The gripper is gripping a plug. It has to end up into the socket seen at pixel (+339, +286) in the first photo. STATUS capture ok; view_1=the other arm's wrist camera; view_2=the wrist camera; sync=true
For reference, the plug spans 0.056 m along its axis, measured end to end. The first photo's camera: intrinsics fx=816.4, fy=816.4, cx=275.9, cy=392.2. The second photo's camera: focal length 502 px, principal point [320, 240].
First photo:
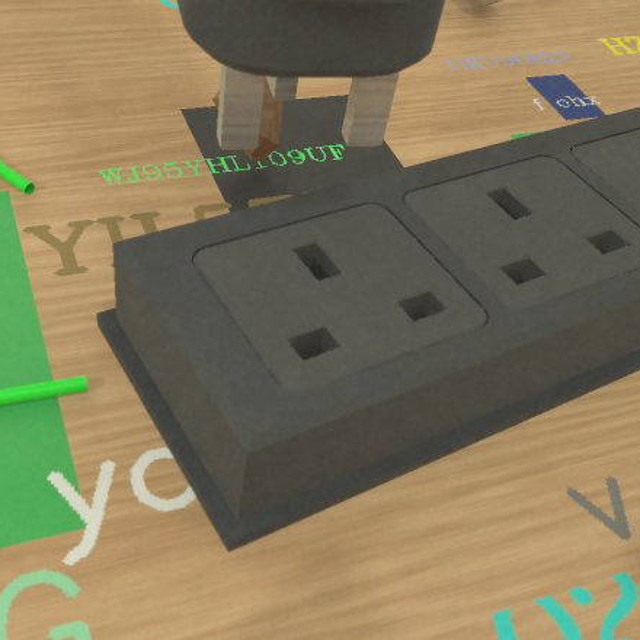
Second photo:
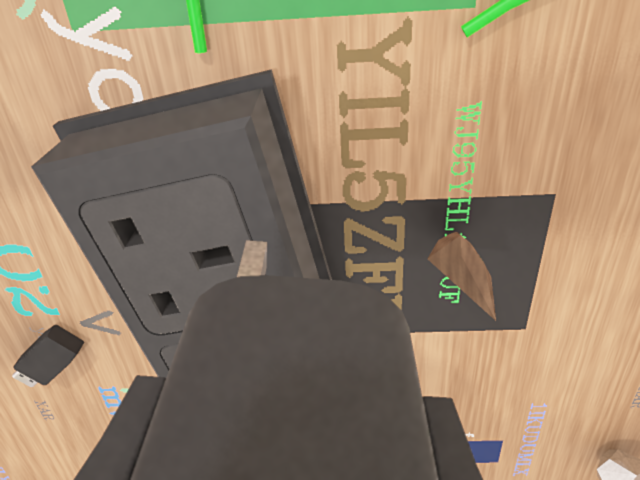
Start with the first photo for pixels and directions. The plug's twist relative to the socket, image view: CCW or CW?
CW
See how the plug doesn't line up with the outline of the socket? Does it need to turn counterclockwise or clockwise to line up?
counterclockwise
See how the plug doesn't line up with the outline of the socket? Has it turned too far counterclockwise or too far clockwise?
clockwise
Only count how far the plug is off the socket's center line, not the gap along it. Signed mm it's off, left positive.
14.3 mm
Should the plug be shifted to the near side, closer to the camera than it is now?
Yes
